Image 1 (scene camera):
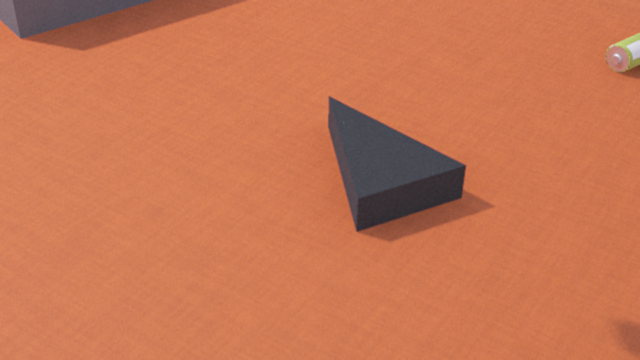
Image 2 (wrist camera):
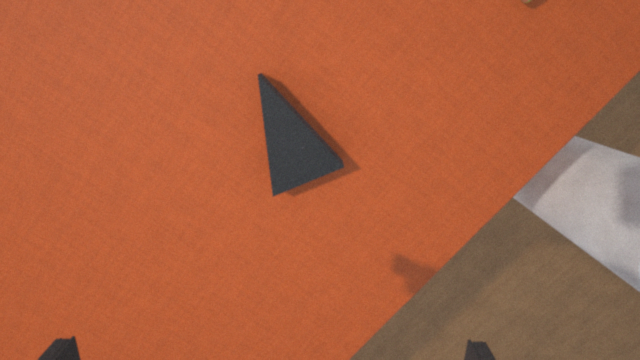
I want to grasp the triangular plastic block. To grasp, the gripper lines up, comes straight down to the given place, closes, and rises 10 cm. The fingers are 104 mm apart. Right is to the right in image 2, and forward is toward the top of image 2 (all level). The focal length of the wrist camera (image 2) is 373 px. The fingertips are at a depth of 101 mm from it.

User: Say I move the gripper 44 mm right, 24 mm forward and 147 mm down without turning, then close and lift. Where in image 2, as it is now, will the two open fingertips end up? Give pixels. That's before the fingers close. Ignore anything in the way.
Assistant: (283, 141) and (449, 144)

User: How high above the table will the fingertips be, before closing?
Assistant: 4 mm

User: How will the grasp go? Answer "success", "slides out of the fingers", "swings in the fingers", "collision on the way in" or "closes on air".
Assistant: collision on the way in

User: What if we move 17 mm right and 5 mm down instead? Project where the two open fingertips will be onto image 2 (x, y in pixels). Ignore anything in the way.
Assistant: (151, 339) and (516, 342)

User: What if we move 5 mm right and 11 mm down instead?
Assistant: (116, 326) and (465, 329)

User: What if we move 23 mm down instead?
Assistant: (122, 299) and (437, 302)
